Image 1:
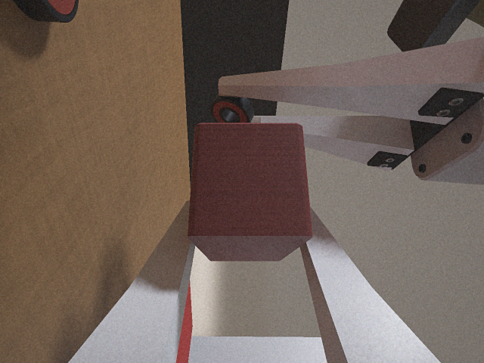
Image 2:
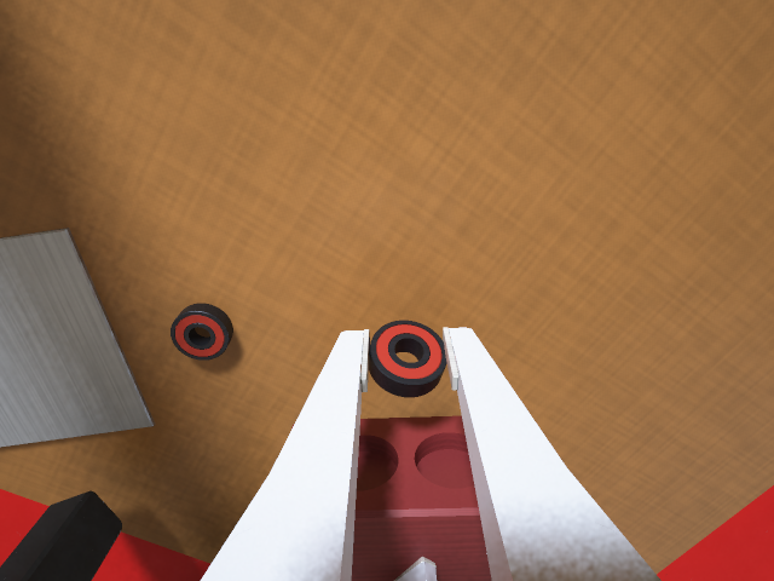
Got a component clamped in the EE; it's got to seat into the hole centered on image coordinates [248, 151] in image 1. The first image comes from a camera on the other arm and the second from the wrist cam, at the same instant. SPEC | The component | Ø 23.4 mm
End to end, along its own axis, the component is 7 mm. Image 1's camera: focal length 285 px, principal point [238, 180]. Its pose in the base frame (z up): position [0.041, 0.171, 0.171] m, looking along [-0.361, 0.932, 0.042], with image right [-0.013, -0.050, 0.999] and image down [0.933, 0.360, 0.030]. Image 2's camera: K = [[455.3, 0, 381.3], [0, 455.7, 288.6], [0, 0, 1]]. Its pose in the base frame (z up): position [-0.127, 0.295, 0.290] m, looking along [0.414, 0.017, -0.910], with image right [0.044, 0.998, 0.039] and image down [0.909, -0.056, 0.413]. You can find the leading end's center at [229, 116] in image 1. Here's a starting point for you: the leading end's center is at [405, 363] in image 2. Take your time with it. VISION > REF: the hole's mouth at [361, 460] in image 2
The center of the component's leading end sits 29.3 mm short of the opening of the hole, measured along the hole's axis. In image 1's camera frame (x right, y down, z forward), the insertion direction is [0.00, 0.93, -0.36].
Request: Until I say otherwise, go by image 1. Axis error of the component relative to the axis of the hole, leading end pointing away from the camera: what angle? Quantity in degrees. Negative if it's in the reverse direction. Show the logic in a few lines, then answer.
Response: Leading end at [229, 116]
10 mm back along its center line: [236, 104]
If it were straight, that would be at [229, 100]
The difference has a component of 1.9 px away from the camera
At about 1.1 px/mm, that's 1.9 / 1.1 = 1.7 mm
Its tail end leans asin(1.7 / 10) = 10° that way, so its leading end points towards the camera
Answer: -10

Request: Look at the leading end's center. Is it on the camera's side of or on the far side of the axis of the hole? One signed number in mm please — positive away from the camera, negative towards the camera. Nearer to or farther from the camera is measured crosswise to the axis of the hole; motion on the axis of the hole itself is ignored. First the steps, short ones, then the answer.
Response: Image 1: leading end at [229, 116], hole at [248, 151]
Image 2: leading end at [405, 363], hole at [361, 460]
Let g be the gap along the axis, d the offset away from image 1's camera, and s the offset to the right in image 1
s ≈ -9.6 mm
In image 1 it looks 19.6 mm out along the axis: 0.89 g - 0.45 d - 0.02 s = 19.6
In image 2 it looks 15.9 mm across the axis (right is positive): 0.99 d - 0.11 s = 15.9
Solving: g = 29.4 mm, d = 15.0 mm
Answer: +15.0
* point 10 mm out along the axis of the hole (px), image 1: [248, 132]
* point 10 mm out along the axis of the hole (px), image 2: [359, 435]
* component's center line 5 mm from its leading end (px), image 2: [408, 354]
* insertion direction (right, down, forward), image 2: [0.04, 0.91, 0.40]
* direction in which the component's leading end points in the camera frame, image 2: [-0.13, 0.68, 0.72]
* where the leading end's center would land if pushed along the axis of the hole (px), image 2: [407, 438]
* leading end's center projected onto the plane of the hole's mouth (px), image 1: [228, 165]
